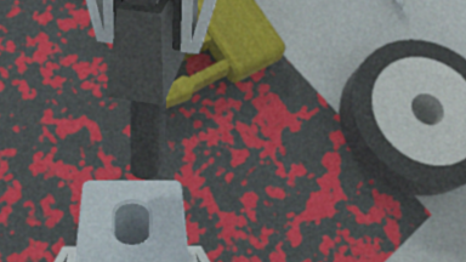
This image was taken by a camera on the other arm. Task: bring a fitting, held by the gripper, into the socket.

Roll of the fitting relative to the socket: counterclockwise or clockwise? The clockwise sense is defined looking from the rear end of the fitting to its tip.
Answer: Clockwise
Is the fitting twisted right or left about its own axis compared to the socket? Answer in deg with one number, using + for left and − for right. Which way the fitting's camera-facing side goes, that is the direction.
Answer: 15
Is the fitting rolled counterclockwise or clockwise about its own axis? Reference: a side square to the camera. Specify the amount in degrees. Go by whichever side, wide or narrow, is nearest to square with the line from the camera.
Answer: 13 deg clockwise
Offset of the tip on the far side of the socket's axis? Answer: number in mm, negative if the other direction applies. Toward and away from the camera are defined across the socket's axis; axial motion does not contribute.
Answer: 4
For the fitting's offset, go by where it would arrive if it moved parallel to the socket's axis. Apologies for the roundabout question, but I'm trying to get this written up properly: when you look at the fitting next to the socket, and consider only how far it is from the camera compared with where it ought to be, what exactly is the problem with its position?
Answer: It's too far from the camera
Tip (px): [147, 163]
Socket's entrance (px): [132, 221]
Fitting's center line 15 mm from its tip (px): [148, 86]
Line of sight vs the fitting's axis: 53 deg
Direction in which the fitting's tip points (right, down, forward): [-0.01, 0.93, 0.38]
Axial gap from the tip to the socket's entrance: 9 mm
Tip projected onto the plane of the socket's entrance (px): [146, 205]
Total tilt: 0 deg
